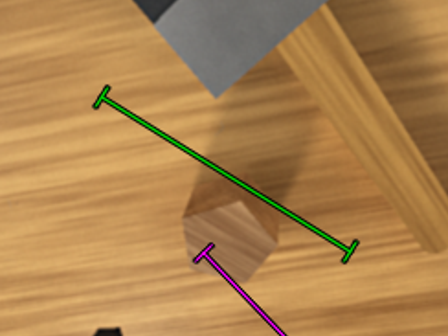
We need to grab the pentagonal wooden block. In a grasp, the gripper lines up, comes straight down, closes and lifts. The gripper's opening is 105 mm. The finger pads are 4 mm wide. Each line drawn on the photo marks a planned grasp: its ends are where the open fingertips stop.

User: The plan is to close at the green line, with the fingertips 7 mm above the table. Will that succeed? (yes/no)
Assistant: no
